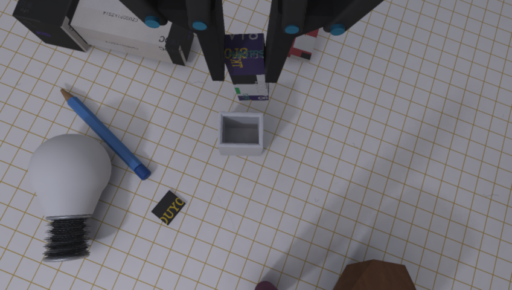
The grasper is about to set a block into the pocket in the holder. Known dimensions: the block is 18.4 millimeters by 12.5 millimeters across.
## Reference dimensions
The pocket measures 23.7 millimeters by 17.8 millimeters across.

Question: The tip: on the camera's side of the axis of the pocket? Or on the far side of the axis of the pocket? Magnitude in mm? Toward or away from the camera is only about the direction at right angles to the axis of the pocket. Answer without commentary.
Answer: Far side, 22.8 mm
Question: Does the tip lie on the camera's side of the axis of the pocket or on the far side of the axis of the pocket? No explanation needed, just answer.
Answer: Far side
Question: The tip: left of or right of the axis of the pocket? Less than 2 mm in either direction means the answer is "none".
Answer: Right
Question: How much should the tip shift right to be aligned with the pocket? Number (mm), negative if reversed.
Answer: -7.0
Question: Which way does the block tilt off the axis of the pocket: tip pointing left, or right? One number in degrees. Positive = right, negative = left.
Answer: 7
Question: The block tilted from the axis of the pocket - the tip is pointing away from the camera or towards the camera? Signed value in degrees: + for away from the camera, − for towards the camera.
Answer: -1
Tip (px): [254, 91]
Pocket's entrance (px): [240, 129]
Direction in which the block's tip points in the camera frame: [0.08, 0.22, 0.97]
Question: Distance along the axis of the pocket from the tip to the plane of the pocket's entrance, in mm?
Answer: Hard to tell when looking along the axis: probably 2 to 23 mm. A look from the side would settle it.
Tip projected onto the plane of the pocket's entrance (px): [253, 96]
